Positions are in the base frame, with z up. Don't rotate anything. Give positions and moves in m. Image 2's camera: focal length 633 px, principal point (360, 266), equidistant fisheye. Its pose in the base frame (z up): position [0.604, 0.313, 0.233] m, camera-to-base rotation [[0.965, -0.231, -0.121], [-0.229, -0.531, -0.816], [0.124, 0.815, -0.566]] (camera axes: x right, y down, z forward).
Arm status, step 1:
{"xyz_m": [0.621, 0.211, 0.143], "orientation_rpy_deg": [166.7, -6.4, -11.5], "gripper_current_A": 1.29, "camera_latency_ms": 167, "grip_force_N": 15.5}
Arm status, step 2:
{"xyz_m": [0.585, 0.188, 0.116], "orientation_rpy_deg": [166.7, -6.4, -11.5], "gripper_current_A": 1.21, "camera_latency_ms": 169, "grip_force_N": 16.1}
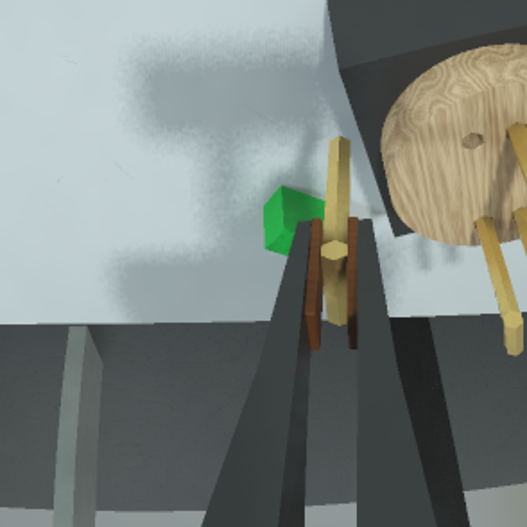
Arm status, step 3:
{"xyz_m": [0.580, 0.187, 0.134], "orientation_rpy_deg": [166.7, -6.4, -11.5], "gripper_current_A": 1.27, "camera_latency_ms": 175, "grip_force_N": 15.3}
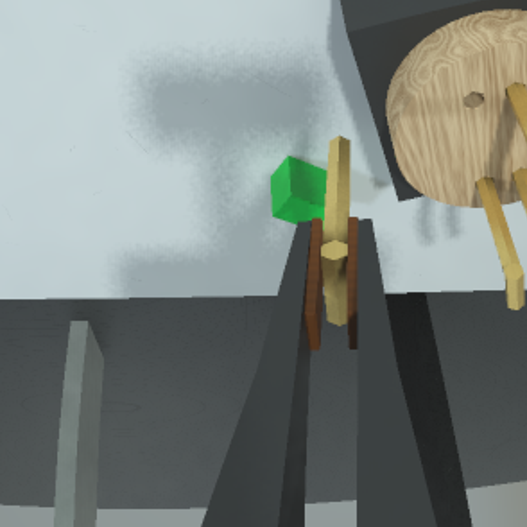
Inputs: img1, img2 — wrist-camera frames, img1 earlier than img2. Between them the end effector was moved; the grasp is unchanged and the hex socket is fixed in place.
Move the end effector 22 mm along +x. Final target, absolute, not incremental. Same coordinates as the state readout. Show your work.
Now at [0.580, 0.187, 0.134]
Move by [0.022, 0.000, 0.000]
x: 0.580 + 0.022 = 0.602
y: 0.187 + 0.000 = 0.187
z: 0.134 + 0.000 = 0.134
Answer: [0.602, 0.187, 0.134]
